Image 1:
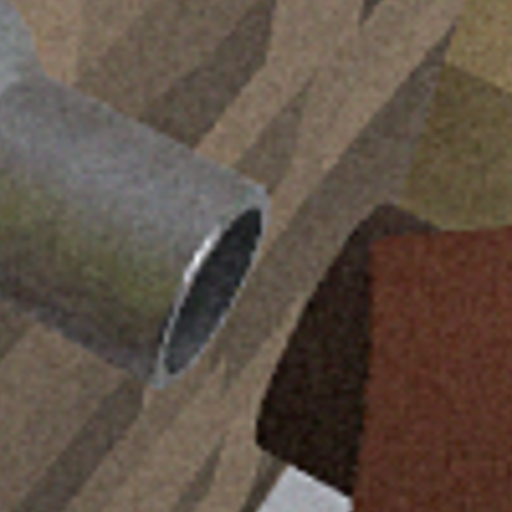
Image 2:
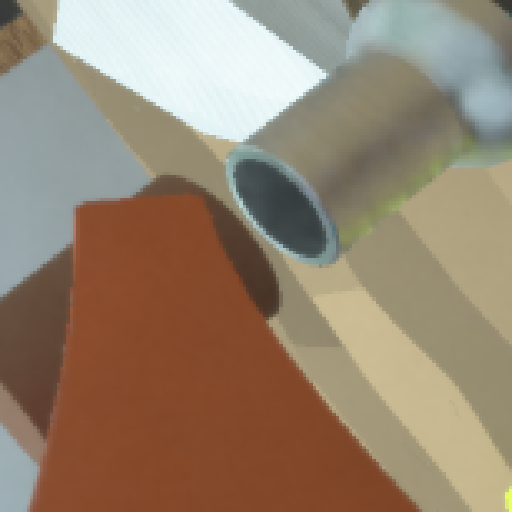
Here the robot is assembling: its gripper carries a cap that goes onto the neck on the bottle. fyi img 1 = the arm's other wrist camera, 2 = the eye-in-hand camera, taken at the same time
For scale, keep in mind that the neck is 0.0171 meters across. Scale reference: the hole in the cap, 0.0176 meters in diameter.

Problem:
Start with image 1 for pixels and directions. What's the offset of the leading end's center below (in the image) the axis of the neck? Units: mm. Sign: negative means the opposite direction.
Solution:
-2
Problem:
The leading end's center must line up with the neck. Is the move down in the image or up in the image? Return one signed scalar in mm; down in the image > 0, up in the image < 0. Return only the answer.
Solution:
2
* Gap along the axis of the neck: 8 mm
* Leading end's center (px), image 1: (322, 324)
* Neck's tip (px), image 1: (214, 290)
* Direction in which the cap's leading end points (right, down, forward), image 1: [-0.85, -0.46, 0.25]
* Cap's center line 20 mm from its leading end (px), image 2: (80, 353)
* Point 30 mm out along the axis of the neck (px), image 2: (78, 370)
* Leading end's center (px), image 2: (214, 245)
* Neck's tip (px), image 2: (278, 208)
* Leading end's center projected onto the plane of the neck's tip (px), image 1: (224, 271)
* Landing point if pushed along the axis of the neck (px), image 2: (268, 202)
